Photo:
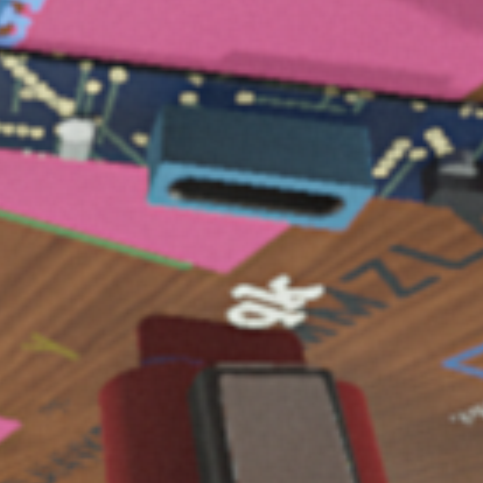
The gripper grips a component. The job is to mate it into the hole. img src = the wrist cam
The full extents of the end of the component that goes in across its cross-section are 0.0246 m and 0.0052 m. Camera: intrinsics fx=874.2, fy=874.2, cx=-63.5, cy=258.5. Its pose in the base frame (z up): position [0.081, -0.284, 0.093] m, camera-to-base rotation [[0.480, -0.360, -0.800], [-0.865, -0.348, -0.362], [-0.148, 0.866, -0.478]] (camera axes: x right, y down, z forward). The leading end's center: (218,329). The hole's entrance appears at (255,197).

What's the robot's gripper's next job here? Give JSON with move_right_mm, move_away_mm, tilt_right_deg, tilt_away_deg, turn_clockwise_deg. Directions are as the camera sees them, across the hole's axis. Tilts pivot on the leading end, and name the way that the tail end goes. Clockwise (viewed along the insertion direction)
{"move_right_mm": 5.4, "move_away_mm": 2.3, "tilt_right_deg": -8, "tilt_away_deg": 1, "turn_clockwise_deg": -13}
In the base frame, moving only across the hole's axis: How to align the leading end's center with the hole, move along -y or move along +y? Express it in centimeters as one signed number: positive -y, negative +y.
0.5
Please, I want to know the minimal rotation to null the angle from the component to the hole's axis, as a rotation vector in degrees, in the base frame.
[-5, -7, 0]
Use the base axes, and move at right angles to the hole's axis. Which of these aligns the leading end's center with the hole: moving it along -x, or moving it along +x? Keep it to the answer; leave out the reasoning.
+x
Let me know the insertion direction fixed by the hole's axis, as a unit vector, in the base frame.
[0.00, 0.00, -1.00]
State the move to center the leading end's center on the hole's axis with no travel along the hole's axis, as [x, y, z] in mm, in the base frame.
[2.3, -5.4, 0.0]
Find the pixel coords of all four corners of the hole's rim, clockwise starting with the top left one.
(177,176), (346,197), (330,218), (167,197)
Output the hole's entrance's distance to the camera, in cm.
14.2 cm
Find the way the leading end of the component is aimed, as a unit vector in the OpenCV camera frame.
[0.01, -0.84, 0.54]
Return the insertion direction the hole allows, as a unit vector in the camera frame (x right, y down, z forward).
[0.15, -0.87, 0.48]
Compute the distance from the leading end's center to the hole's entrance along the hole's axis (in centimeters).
2.3
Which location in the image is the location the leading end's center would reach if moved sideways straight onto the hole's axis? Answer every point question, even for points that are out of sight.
(259,337)
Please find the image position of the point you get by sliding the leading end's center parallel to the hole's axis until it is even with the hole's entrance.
(217,190)
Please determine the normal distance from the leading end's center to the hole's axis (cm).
0.6
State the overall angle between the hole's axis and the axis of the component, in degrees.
8
